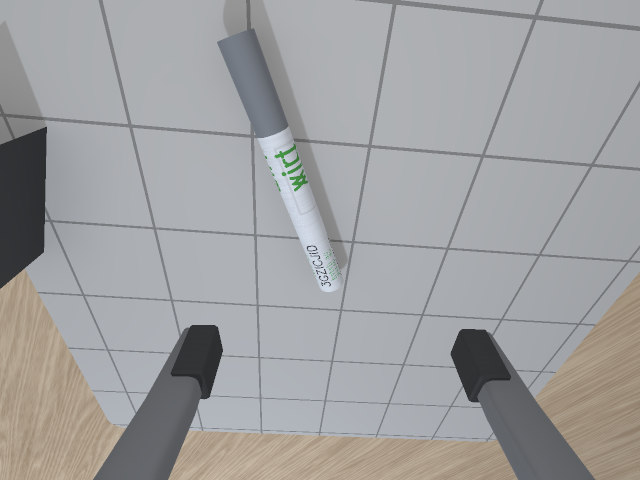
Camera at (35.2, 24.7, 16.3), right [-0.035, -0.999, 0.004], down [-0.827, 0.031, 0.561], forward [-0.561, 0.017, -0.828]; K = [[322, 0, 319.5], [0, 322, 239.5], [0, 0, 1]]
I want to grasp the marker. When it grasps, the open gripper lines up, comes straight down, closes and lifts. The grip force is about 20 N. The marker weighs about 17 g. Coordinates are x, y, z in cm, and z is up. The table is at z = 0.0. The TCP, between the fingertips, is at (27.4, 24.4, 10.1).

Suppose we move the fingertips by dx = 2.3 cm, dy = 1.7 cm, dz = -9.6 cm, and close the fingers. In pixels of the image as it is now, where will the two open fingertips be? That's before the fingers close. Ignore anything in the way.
(226, 152) and (364, 155)

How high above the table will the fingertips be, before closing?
0.5 cm

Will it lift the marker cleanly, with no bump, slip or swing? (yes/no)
yes

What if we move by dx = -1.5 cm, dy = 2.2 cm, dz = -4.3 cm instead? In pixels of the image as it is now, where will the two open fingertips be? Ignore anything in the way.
(201, 281) and (361, 284)

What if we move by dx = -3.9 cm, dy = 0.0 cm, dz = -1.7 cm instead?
(251, 366) and (420, 369)

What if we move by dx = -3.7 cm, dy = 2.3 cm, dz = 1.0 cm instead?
(167, 436) and (372, 438)
